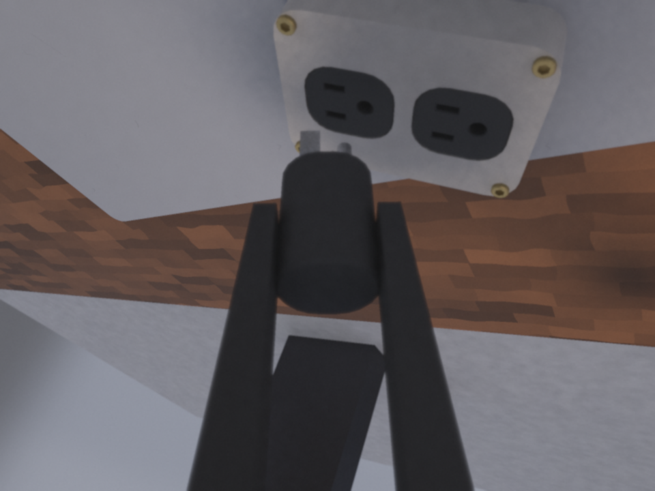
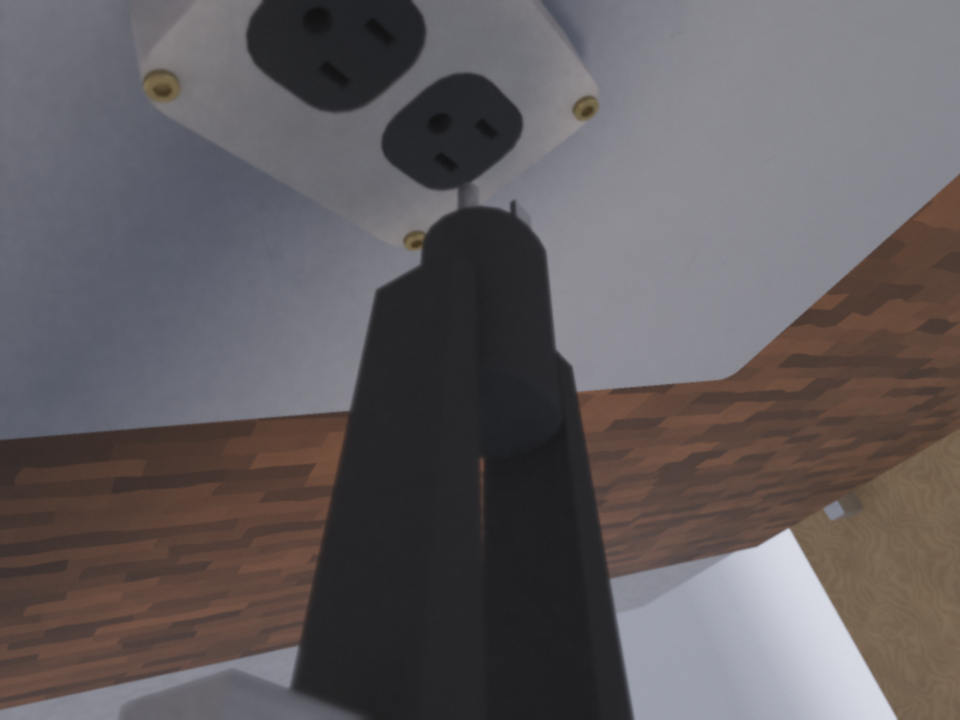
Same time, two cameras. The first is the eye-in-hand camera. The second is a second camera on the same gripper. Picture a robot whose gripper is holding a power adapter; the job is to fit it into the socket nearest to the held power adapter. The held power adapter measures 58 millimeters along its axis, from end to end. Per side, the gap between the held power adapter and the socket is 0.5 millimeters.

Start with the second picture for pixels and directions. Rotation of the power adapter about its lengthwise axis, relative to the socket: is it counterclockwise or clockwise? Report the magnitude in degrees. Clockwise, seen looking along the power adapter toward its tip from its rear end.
Clockwise, 1°

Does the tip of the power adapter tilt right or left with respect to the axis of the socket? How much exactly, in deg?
Right, 14°

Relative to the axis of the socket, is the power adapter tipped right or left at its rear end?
Left

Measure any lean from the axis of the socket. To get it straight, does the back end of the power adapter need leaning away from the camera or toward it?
Away from the camera

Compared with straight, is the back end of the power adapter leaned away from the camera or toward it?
Toward the camera

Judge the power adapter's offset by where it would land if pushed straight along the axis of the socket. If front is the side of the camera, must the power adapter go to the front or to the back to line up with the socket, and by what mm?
To the front, 1.1 mm.

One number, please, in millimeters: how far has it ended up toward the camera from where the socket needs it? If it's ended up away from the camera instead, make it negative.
-1.1 mm
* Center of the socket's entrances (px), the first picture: [348, 104]
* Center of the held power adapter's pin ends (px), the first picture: [326, 147]
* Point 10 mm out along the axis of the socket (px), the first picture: [340, 124]
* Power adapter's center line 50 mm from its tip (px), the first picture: [327, 265]
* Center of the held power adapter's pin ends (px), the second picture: [483, 207]
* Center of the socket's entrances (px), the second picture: [454, 136]
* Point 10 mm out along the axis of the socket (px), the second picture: [467, 165]
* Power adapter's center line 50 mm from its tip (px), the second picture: [487, 381]
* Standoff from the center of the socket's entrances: 22.1 mm
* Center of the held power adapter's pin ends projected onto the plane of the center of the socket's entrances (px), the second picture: [453, 140]
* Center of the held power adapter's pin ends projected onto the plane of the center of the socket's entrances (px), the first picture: [346, 102]

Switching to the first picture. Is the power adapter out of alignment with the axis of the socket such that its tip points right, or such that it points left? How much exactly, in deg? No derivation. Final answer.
Left, 15°

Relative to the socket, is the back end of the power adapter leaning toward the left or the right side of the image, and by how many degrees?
Toward the right side, 15 degrees

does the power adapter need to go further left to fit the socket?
no

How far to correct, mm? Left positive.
-1.1 mm
